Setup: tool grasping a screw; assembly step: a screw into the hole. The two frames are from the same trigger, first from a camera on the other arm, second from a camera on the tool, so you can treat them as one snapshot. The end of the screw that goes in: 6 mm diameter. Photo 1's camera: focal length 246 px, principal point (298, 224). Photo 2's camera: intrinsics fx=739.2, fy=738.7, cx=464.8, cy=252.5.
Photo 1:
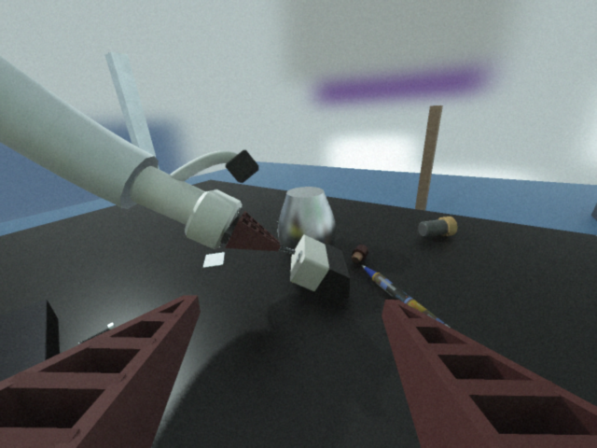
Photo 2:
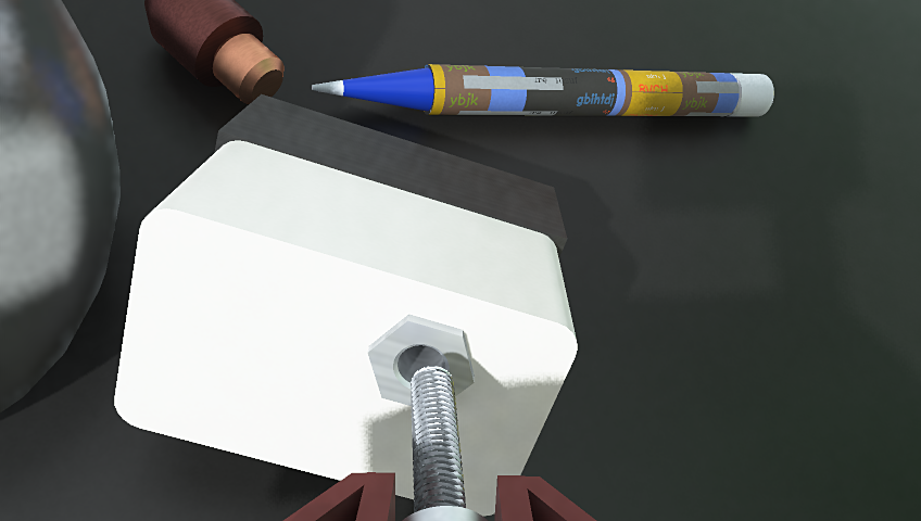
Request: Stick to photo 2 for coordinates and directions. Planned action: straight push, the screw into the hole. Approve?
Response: Not yet. Tilt the screw's back end 6° left and 5° to the near side, pivoting on its leading end. Move the screw 2 mm left and 3 mm to the far side. Then slide it straight in.
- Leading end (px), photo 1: (294, 252)
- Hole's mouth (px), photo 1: (298, 256)
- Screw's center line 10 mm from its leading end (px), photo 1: (287, 250)
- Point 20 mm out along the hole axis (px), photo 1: (284, 249)
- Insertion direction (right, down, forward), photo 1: [0.89, 0.42, 0.17]
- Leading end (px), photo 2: (432, 381)
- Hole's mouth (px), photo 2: (421, 368)
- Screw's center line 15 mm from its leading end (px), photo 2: (437, 462)
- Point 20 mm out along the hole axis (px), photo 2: (409, 459)
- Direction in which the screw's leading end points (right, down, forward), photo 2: [-0.08, -0.50, 0.86]
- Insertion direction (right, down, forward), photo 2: [0.02, -0.42, 0.91]
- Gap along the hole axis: 7 mm
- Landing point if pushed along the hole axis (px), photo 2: (434, 353)
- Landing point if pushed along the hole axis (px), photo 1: (299, 254)
